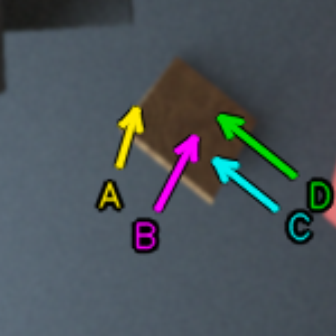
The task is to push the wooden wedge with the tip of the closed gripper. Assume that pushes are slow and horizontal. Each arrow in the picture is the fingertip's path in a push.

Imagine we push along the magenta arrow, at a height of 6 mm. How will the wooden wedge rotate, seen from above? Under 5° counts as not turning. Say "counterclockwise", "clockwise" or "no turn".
counterclockwise
